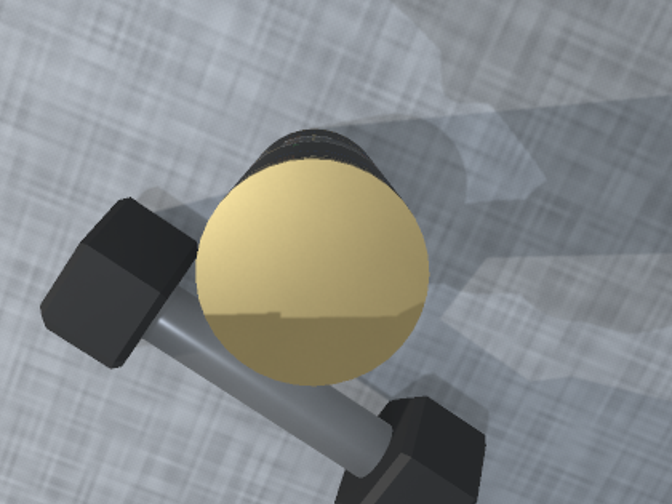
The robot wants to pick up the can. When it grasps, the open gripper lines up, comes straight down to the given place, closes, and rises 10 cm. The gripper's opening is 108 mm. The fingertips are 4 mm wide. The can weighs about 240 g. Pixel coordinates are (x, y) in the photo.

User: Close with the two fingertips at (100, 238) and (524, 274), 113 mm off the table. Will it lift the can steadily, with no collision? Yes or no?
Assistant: Yes
